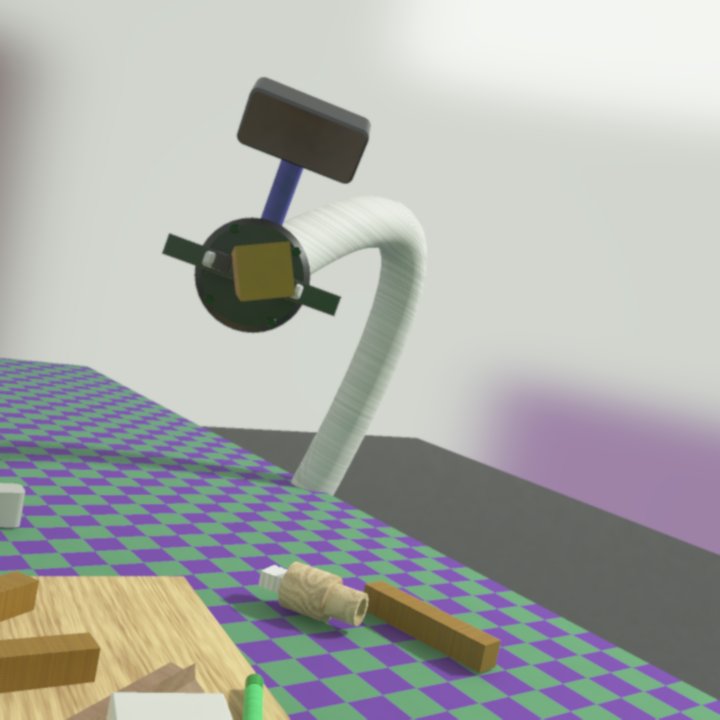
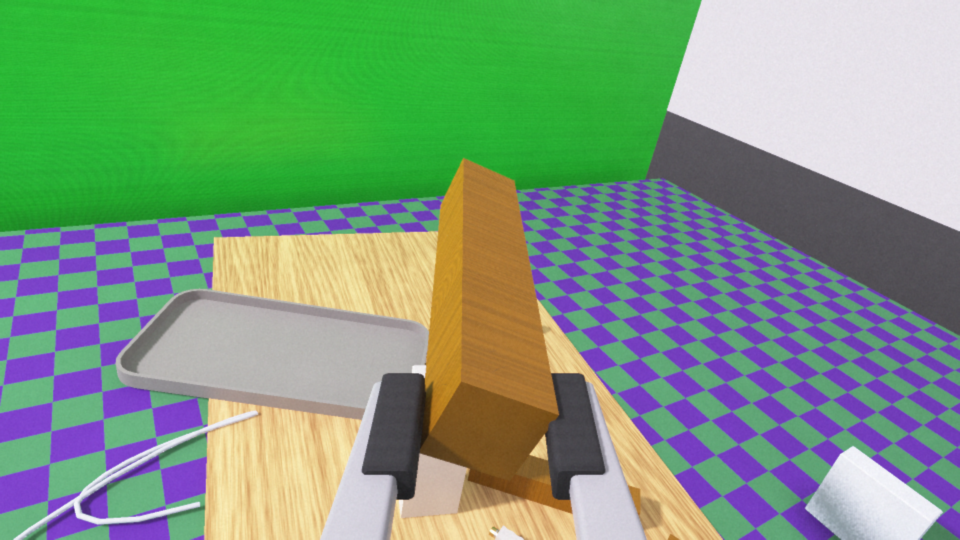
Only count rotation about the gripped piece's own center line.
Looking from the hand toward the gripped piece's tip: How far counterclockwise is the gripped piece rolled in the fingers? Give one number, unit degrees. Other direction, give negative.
-26
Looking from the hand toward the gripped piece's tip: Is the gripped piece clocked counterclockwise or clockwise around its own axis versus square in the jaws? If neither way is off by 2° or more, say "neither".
clockwise
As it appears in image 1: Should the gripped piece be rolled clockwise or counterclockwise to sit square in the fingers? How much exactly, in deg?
26° clockwise
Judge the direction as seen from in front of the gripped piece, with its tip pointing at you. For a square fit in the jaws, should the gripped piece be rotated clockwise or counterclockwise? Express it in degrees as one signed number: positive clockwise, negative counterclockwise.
+26
